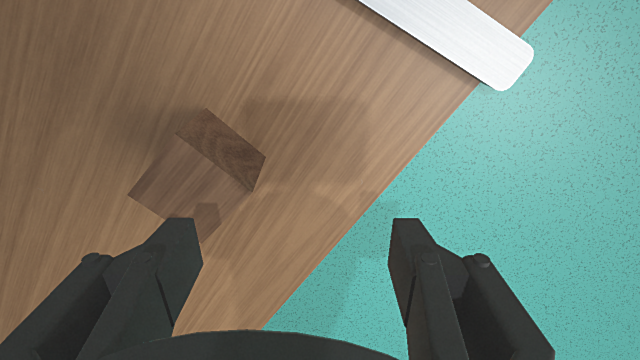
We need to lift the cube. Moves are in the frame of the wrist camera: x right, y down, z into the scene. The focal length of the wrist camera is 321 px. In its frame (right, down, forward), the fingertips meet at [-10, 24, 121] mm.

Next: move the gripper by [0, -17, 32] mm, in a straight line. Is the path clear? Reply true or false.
false

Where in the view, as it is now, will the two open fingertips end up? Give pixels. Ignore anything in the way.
[224, 194] and [375, 194]

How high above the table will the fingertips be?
36 mm

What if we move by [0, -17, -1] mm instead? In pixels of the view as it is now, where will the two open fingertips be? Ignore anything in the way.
[198, 197] and [390, 197]

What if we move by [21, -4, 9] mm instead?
[259, 229] and [436, 229]

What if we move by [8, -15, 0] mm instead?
[219, 203] and [410, 204]

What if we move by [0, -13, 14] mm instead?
[211, 206] and [382, 206]

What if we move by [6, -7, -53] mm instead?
[135, 259] and [474, 260]

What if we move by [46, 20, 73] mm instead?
[321, 252] and [440, 252]

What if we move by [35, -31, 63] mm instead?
[301, 167] and [427, 167]
